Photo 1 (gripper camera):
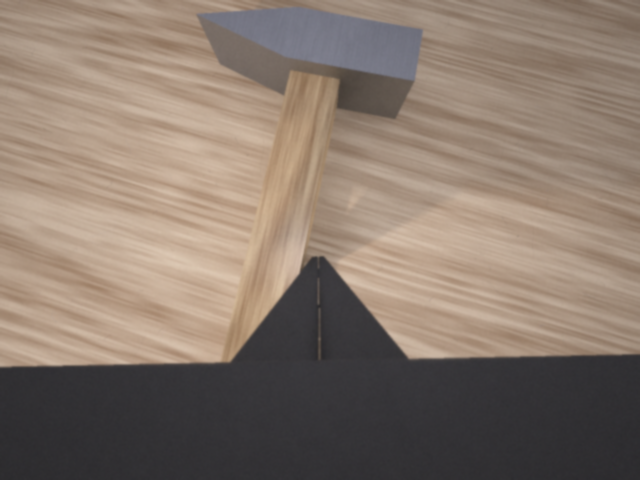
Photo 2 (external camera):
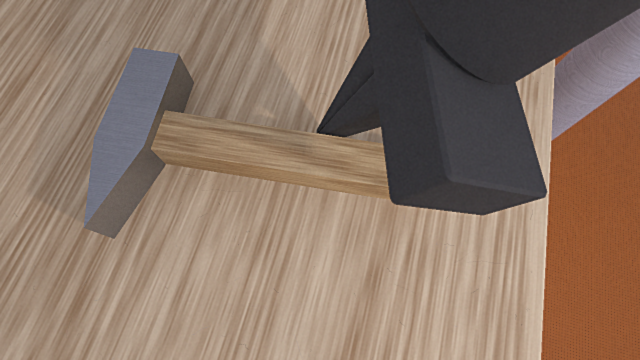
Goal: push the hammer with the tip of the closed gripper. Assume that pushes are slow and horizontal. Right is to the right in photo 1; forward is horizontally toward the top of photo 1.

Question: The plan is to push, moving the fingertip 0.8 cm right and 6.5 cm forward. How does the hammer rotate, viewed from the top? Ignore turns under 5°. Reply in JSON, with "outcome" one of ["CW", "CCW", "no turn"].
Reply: {"outcome": "no turn"}
